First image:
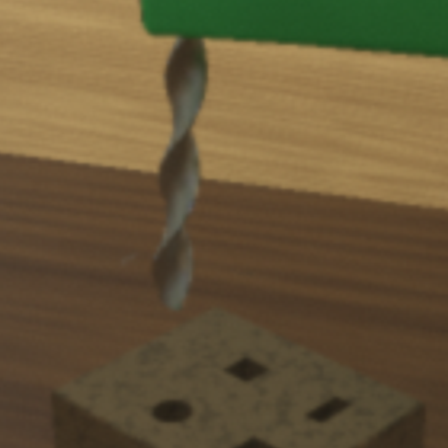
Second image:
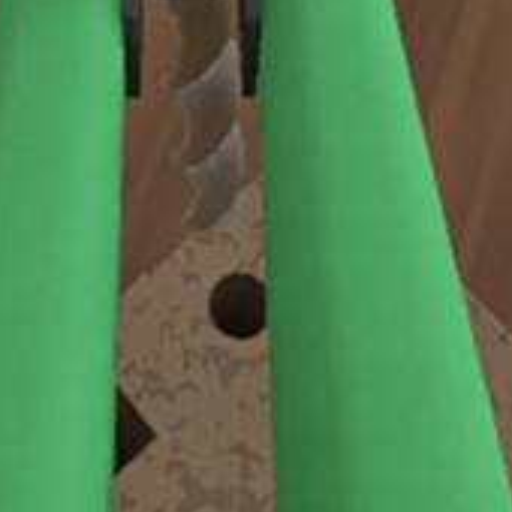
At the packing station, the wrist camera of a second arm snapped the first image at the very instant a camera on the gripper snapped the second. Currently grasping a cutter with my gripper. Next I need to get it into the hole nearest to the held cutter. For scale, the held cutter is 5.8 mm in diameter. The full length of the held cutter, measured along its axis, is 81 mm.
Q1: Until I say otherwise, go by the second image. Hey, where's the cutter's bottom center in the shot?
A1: (211, 213)

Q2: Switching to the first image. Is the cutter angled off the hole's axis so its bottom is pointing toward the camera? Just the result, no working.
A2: No

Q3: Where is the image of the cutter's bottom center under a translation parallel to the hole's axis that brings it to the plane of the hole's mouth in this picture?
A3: (173, 422)

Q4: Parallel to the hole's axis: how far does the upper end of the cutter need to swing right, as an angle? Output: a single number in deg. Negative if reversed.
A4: -5

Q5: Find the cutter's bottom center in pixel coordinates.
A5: (170, 300)

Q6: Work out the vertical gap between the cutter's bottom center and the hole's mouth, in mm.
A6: 20.5 mm

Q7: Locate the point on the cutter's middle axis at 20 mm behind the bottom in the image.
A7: (179, 172)

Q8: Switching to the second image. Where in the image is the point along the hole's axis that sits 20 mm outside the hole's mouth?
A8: (247, 216)

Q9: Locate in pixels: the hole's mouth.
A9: (240, 305)

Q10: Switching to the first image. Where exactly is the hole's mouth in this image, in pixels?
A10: (172, 411)

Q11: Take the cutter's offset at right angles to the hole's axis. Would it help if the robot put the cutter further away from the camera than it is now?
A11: Yes

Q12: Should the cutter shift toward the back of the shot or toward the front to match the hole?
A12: Toward the back

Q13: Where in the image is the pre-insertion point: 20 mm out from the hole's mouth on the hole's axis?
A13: (168, 292)

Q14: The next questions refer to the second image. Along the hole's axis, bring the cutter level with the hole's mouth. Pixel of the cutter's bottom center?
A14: (208, 305)

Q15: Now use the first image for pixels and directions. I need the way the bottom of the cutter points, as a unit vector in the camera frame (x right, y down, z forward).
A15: [-0.09, 0.87, 0.49]
